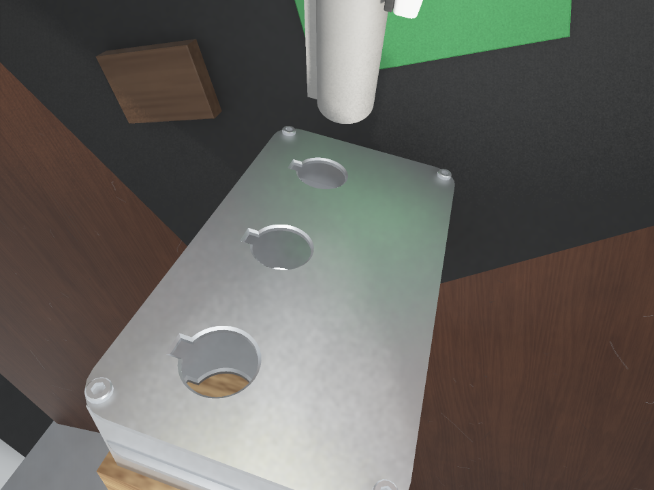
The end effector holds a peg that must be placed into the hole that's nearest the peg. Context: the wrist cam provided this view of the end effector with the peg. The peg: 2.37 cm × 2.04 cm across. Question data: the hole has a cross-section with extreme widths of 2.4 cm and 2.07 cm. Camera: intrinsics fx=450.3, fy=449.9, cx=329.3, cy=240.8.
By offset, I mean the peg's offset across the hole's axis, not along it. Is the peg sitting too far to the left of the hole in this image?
No
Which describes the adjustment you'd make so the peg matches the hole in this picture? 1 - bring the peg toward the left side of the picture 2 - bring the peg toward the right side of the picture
1
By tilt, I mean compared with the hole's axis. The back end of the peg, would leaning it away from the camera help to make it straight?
Yes
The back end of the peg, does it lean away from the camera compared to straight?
No
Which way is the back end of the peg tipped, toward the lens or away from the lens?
Toward the lens
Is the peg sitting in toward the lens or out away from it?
in
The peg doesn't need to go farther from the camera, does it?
Yes, it does.
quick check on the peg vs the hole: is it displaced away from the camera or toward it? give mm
toward the camera, 6.7 mm
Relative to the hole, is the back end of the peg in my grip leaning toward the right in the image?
No
